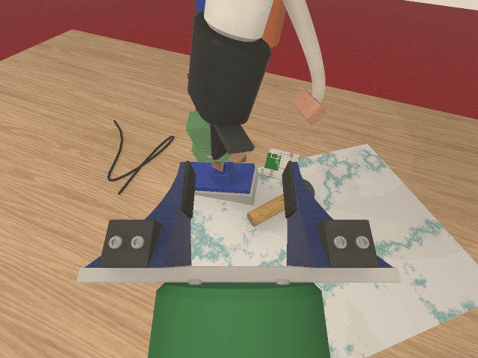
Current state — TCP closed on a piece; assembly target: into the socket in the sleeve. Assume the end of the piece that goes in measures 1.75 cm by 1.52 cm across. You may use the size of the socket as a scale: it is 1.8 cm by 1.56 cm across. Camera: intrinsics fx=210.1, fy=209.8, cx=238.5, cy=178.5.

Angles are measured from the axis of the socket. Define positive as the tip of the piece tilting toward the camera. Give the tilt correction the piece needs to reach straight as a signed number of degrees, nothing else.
9
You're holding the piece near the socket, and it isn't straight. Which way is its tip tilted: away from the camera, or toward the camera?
away
